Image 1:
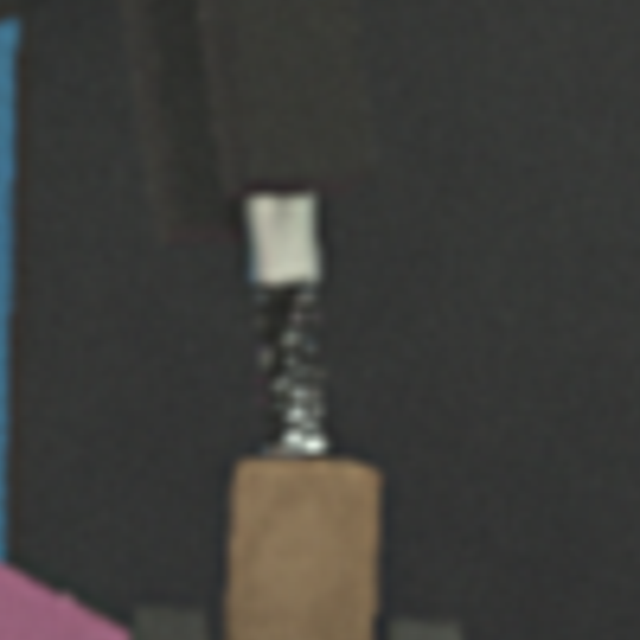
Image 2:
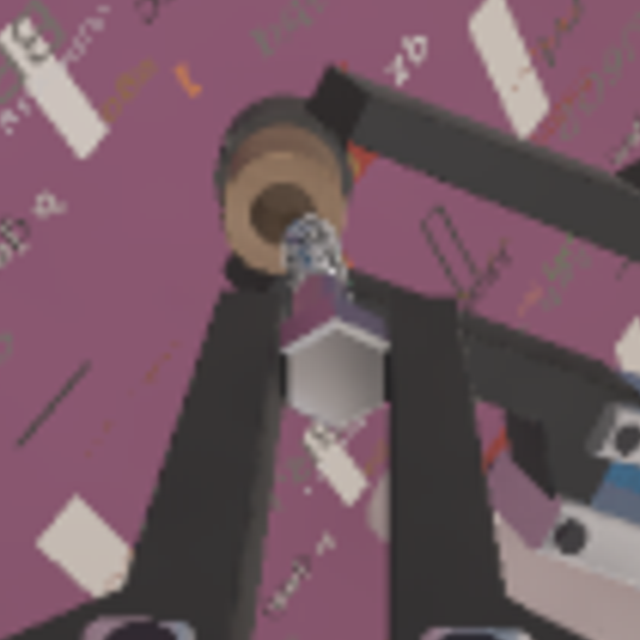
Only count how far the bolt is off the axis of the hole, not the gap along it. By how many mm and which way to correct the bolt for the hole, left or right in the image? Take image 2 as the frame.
2.8 mm left
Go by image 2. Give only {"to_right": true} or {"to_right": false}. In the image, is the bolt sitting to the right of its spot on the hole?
{"to_right": true}
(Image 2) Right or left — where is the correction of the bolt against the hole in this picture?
Left
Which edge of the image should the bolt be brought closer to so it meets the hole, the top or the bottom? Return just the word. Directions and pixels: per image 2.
top
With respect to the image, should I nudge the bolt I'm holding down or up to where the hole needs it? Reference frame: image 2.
up
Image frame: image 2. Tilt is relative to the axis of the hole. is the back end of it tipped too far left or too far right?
right
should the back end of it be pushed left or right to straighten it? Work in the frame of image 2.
left
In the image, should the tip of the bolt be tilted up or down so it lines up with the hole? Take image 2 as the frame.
down
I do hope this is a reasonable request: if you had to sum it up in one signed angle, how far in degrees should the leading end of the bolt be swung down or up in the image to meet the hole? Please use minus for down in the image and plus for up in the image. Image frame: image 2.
-9°
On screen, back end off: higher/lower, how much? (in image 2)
Lower, 9°
